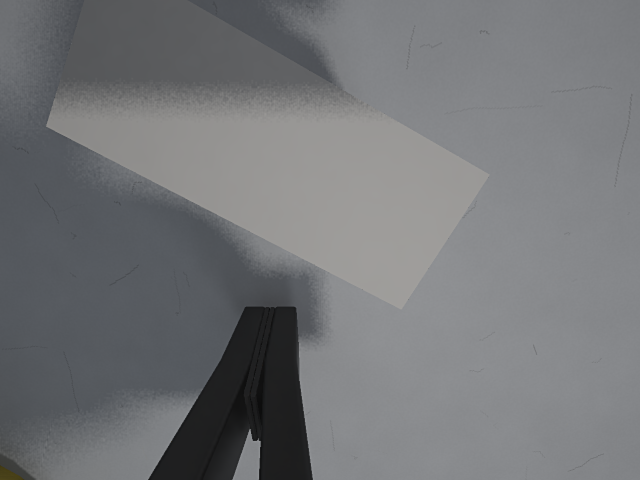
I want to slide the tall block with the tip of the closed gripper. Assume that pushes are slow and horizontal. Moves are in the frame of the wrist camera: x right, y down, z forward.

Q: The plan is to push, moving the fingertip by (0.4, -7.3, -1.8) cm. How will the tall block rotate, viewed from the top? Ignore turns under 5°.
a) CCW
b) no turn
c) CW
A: c

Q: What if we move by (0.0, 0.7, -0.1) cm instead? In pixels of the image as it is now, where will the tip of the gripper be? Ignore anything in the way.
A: (272, 348)
